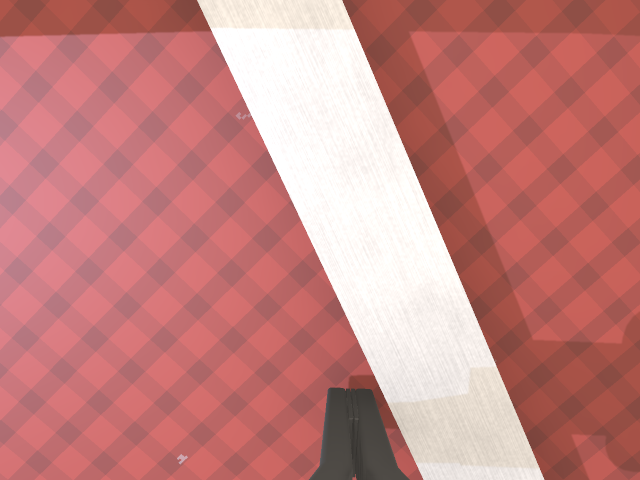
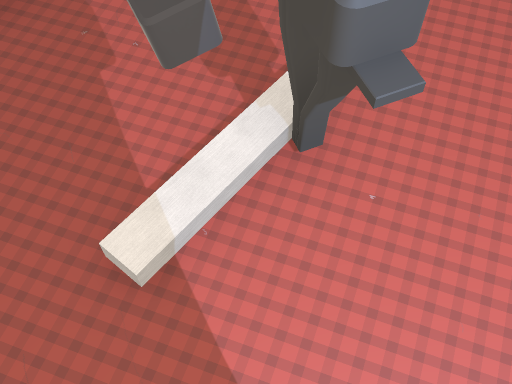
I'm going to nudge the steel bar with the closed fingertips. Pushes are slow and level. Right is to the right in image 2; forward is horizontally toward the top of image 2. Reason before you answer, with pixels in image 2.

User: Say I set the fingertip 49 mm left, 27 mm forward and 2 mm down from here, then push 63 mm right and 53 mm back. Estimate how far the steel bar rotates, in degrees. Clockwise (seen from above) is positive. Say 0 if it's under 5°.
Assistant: Center of mass: (236, 155)
Path: (222, 106) to (336, 182)
Looking along the push, its line passes 23 mm left of the center of mass.
Pushing on the left turns it clockwise.
Answer: 43
